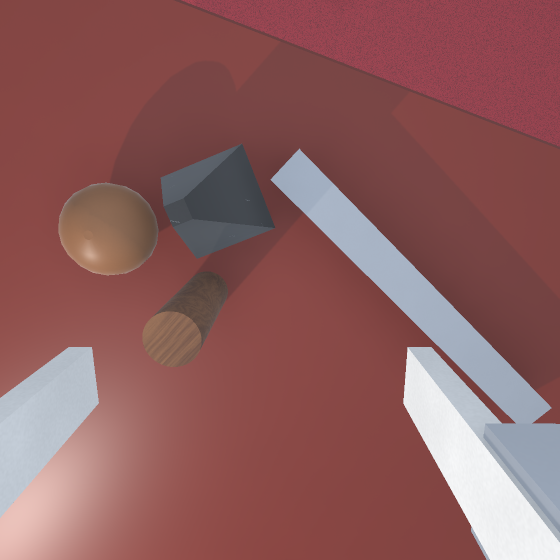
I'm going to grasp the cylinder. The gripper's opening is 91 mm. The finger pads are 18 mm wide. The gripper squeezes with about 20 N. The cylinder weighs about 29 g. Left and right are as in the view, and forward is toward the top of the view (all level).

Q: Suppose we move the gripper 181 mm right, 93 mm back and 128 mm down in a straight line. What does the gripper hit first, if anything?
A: Nothing
